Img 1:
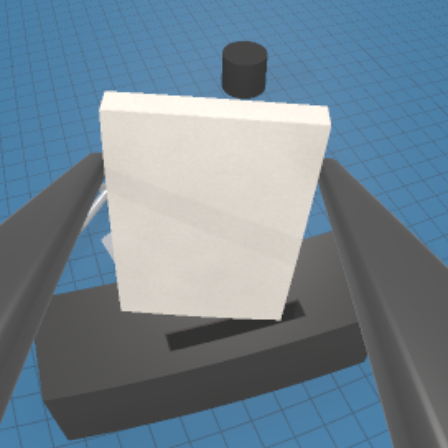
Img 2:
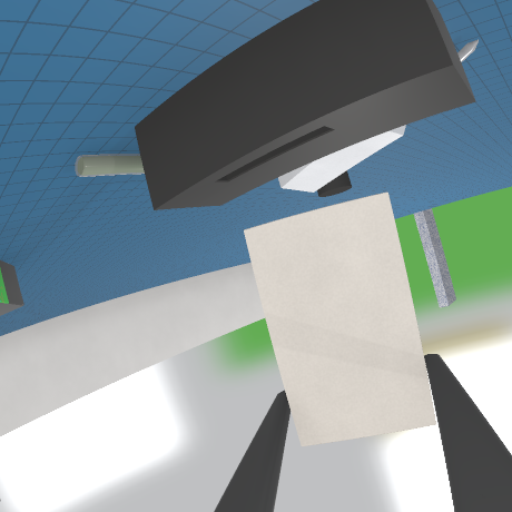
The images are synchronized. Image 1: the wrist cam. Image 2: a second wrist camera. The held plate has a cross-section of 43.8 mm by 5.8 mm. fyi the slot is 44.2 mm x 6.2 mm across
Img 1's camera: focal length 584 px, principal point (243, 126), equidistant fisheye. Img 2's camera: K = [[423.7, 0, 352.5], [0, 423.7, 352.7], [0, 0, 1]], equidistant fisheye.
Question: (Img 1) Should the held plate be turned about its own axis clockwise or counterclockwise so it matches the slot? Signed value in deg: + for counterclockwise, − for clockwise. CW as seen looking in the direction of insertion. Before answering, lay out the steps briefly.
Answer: Across its leading end, its midline runs from (122, 302) to (279, 311)
Matched to the slot, that would run from (123, 323) to (275, 291)
So it's rolled about 18° clockwise
=> 18
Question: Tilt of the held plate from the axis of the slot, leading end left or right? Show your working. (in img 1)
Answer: Leading end at (201, 308)
50 mm back along its center line: (210, 182)
If it were straight, that would be at (196, 181)
The difference has a component of 13.4 px right
At about 4.7 px/mm, that's 13.4 / 4.7 = 2.9 mm
Its rear end leans asin(2.9 / 50) = 3° that way, so its leading end points left
=> left
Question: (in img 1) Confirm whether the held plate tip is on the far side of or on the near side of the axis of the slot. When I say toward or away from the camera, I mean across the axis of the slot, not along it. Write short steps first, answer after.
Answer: Img 1: leading end at (201, 308), slot at (236, 325)
Img 2: leading end at (315, 210), slot at (270, 155)
Let g be the gap along the axis, d the offset away from img 1's camera, and s the offset to the right in img 1
s ≈ -10.4 mm
In img 1 it looks 4.3 mm out along the axis: 0.51 g + 0.86 d + 0.05 s = 4.3
In img 2 it looks 19.3 mm out along the axis: 0.96 g + 0.28 d + 0.07 s = 19.3
Solving: g = 23.2 mm, d = -8.2 mm
=> near side
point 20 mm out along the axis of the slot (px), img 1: (238, 290)
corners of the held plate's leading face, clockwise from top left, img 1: (123, 293), (279, 302), (280, 320), (121, 311)
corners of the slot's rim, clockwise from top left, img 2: (216, 181), (323, 126), (333, 130), (227, 181)
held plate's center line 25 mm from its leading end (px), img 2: (334, 292)
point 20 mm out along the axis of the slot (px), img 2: (287, 212)
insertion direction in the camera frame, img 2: [-0.28, -0.94, -0.20]
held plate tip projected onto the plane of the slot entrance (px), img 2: (293, 138)
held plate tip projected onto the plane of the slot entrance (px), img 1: (202, 347)
